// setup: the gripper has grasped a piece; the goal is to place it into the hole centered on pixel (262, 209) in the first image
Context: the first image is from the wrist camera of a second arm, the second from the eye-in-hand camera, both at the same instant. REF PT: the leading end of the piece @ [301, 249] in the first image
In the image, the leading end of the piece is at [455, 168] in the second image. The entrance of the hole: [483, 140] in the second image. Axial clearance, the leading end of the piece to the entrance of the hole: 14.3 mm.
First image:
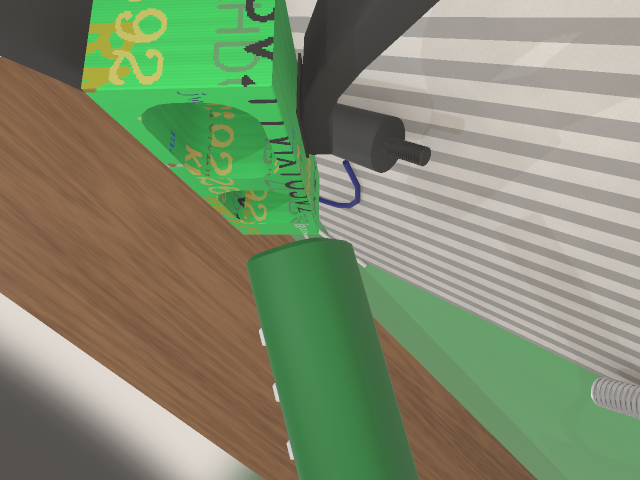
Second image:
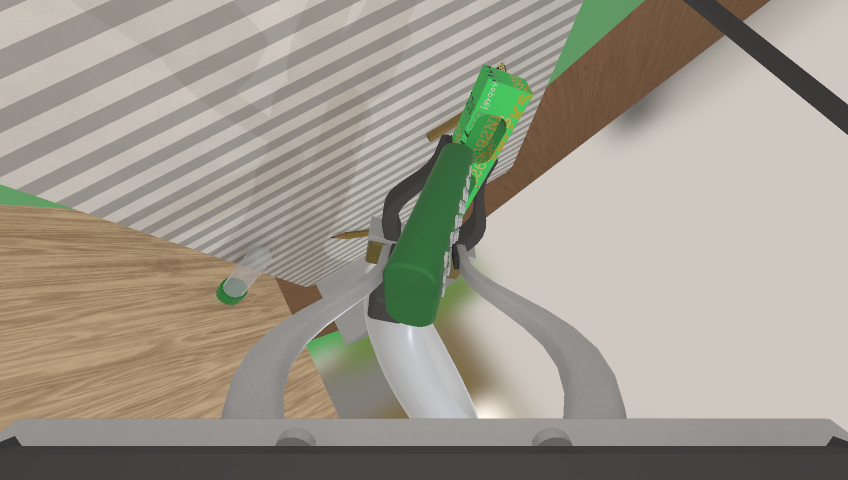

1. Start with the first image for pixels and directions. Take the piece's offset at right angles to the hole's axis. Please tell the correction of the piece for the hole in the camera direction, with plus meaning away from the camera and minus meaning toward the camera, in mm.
+16.9 mm
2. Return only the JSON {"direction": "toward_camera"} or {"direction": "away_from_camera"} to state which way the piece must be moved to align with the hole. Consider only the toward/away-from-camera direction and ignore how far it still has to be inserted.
{"direction": "away_from_camera"}
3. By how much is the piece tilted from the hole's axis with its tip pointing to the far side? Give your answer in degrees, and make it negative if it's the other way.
-2
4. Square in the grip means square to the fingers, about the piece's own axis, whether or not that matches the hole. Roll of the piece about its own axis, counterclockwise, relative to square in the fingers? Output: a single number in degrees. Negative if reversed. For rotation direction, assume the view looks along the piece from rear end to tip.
-1
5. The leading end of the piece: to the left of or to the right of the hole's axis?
Right
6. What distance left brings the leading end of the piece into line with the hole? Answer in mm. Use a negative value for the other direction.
10.4
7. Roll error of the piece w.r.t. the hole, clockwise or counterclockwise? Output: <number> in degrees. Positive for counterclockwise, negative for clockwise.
18
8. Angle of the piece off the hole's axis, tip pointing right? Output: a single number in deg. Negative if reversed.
-16
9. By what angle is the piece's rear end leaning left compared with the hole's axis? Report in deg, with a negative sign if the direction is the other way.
-16
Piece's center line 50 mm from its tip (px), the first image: [360, 466]
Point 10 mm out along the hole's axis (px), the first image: [260, 244]
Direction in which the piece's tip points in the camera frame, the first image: [-0.26, -0.95, 0.14]
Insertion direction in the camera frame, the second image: [0.00, -0.75, 0.67]
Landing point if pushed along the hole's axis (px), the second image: [454, 155]
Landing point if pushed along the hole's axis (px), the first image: [303, 192]
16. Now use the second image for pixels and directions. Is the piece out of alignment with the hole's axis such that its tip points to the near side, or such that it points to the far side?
Far side
